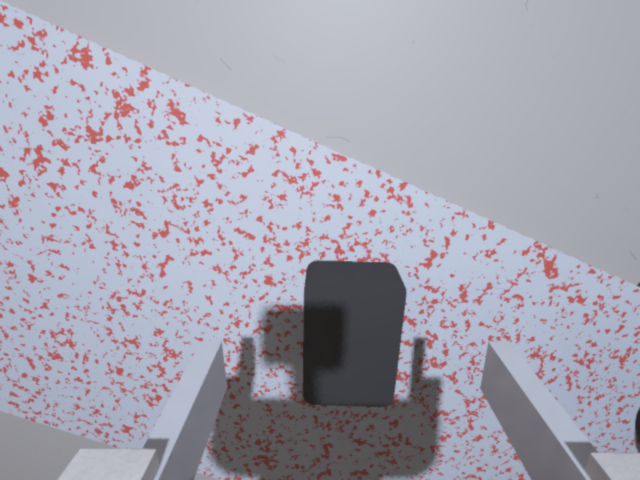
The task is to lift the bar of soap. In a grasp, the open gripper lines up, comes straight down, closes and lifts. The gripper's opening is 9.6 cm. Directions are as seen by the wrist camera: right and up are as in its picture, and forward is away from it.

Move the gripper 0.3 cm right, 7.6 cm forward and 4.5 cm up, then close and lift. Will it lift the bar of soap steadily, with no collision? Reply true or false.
false
